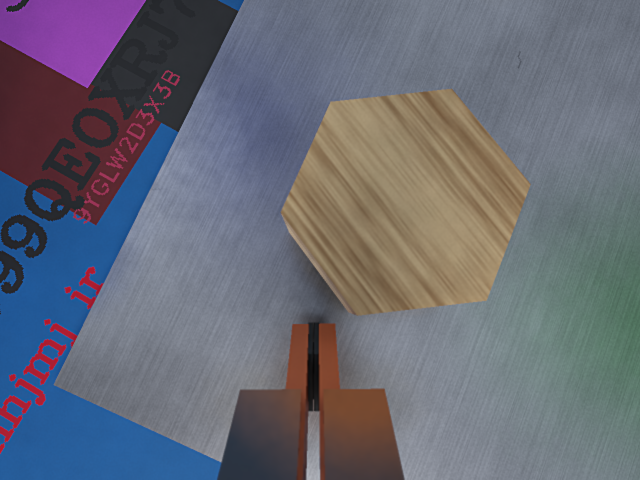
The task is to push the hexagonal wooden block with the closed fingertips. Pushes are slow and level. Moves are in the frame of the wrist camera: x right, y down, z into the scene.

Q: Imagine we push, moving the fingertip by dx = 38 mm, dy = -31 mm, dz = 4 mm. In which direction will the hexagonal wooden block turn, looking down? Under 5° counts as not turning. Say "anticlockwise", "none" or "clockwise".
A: anticlockwise
